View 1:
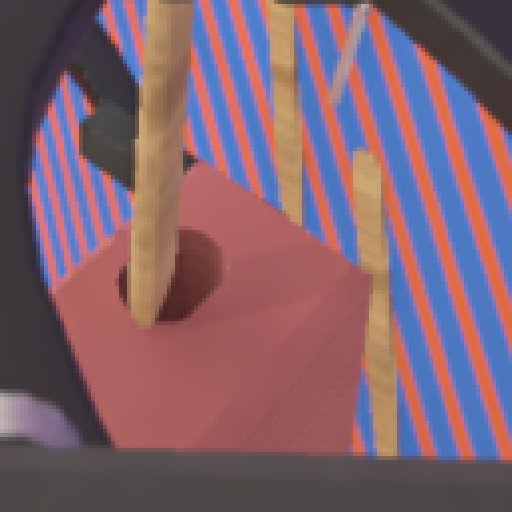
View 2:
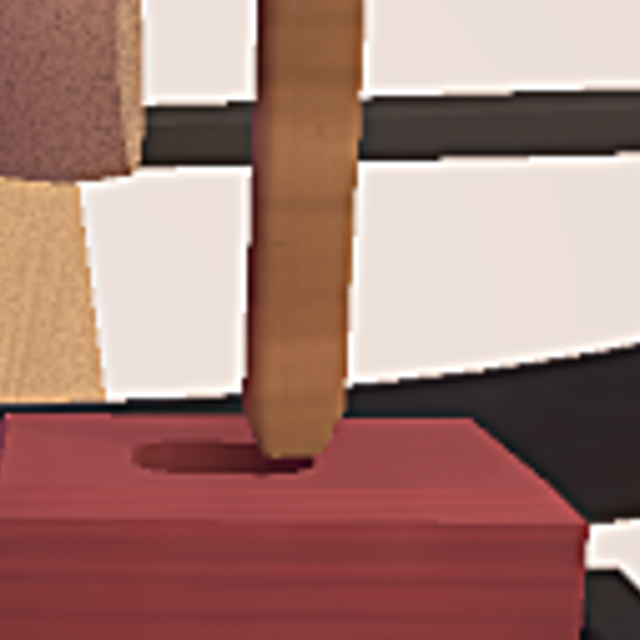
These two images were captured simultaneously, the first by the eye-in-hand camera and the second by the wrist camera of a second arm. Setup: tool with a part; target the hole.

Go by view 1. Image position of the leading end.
(149, 309)
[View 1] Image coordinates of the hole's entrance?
(173, 273)
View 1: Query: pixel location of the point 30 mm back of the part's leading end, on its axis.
(164, 101)
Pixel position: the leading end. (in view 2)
(291, 452)
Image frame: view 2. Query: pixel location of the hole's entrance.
(219, 457)
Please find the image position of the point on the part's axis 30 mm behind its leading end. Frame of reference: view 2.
(307, 96)
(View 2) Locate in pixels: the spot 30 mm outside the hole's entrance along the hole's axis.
(232, 97)
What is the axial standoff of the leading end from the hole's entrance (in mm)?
0.2 mm
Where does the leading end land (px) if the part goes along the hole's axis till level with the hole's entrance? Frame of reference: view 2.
(291, 454)
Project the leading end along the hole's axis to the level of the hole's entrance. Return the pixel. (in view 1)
(149, 310)
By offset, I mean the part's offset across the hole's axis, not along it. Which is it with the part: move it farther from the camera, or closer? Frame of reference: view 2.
Move it closer to the camera, 2.2 mm.
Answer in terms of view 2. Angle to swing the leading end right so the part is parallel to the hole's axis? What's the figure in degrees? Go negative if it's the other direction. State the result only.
0
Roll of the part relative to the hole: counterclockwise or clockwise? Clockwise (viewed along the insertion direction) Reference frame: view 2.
counterclockwise
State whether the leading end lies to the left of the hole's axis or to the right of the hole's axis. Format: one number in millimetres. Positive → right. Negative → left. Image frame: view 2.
+6.0
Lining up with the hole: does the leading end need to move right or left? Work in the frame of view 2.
left
